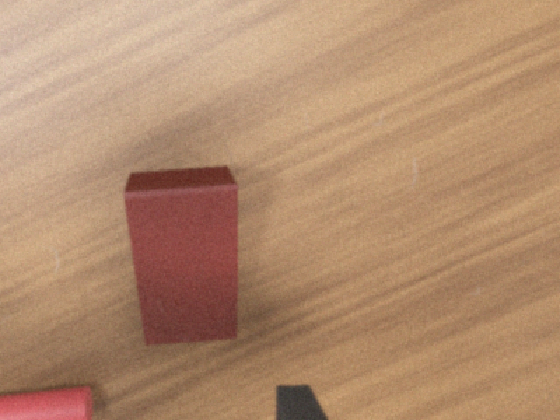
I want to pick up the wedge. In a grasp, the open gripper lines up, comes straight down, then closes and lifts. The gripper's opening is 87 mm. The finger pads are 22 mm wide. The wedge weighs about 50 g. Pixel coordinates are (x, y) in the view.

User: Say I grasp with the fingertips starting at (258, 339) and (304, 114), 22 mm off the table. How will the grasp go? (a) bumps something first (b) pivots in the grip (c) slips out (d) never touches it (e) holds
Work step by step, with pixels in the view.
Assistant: Way in: clear.
Between the pads: nothing. They close 3 mm to the side of it.
Answer: d
